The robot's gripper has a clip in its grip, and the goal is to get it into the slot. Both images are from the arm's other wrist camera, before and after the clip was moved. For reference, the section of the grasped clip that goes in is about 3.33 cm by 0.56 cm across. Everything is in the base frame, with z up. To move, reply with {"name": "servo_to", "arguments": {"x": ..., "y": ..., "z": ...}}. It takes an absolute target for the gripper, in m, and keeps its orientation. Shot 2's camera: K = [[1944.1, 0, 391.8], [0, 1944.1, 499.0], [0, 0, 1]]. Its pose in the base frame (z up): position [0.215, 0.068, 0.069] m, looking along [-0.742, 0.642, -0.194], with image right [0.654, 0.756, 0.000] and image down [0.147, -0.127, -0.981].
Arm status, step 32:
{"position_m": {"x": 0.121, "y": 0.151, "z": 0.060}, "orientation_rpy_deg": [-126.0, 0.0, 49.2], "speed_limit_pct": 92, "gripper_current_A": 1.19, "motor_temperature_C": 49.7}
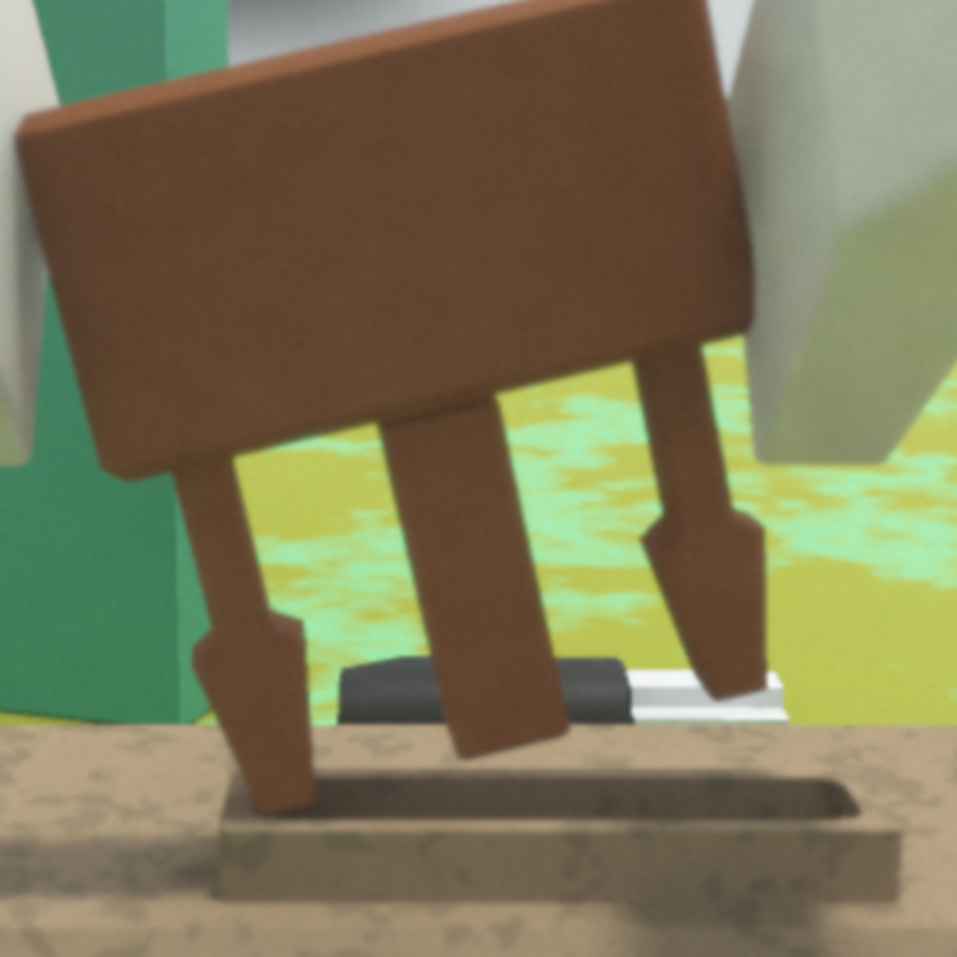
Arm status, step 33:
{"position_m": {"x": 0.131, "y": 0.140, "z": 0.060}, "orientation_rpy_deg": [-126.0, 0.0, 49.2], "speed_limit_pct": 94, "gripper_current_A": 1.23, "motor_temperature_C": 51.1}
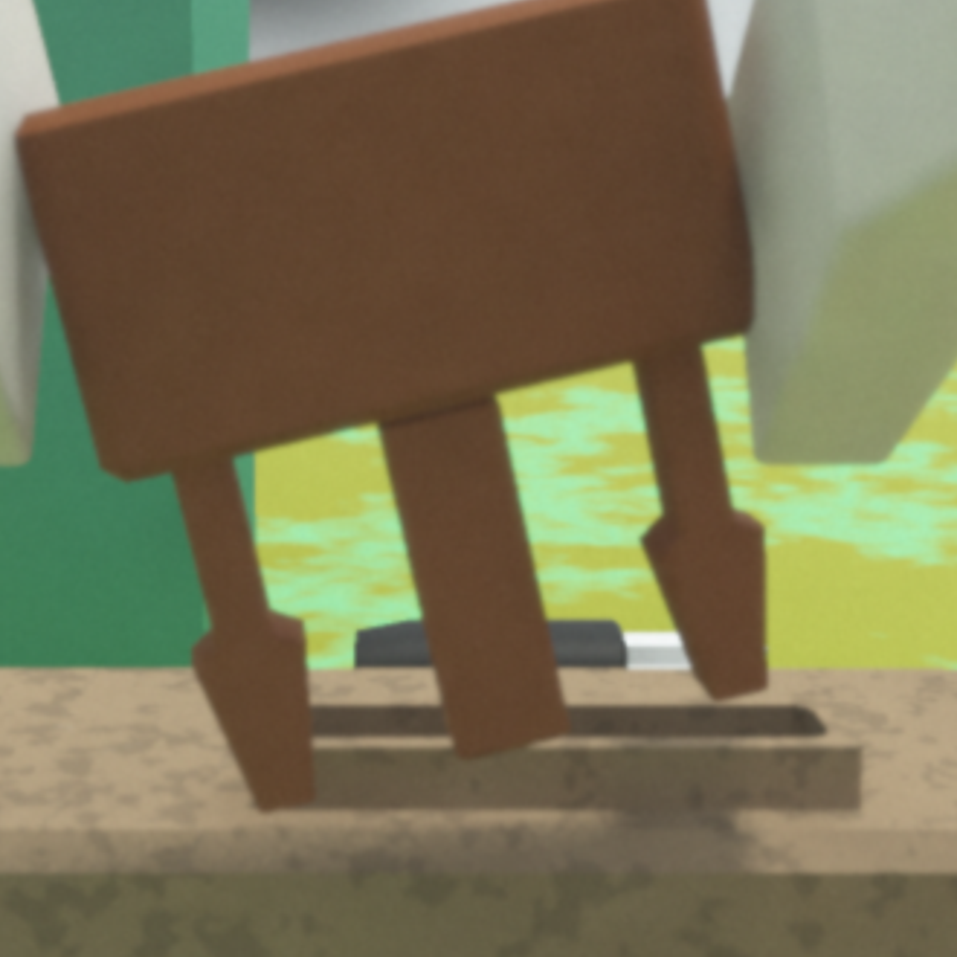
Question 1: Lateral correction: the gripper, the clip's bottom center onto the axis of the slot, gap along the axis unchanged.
{"name": "servo_to", "arguments": {"x": 0.123, "y": 0.152, "z": 0.060}}
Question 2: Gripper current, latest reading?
1.23 A
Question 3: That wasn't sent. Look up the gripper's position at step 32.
{"x": 0.121, "y": 0.151, "z": 0.060}
